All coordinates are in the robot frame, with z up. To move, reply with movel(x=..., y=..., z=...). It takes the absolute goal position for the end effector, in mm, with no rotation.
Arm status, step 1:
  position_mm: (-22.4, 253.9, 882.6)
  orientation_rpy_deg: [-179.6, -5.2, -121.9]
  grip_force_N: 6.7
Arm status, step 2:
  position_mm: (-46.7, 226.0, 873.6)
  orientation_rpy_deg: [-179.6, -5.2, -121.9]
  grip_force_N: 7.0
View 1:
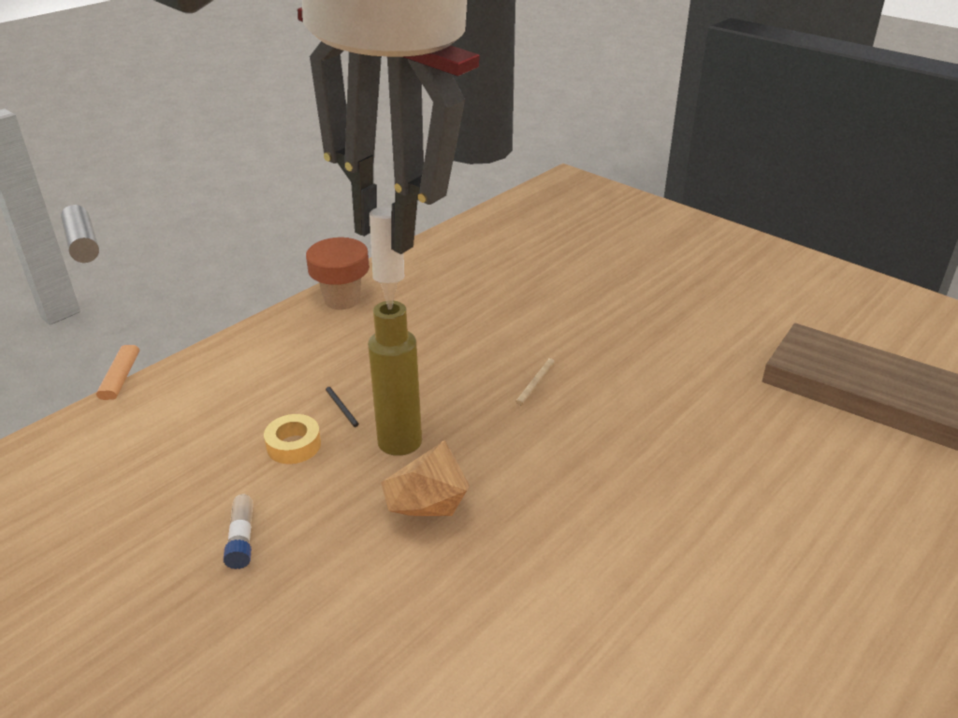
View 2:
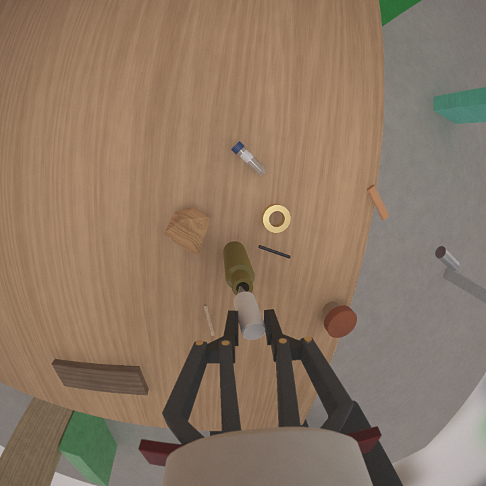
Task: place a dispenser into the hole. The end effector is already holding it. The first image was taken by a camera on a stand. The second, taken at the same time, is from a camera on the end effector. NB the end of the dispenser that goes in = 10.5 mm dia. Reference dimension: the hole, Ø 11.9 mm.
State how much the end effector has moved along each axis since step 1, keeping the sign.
(-24.3, -27.9, -9.0)
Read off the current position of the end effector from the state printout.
(-46.7, 226.0, 873.6)
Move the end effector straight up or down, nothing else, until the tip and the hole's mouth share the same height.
movel(x=-46.7, y=226.0, z=871.1)
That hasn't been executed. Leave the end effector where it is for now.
movel(x=-46.7, y=226.0, z=873.6)
